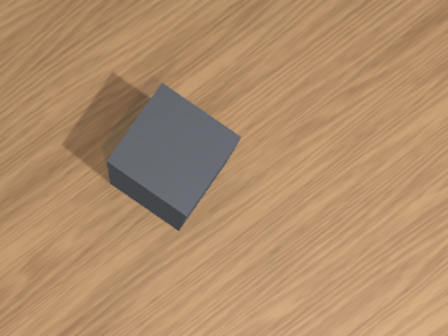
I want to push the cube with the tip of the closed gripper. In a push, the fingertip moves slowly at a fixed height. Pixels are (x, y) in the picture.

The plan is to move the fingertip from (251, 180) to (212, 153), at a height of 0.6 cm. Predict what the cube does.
It slides, and turns counterclockwise by about 20° (seen from above).
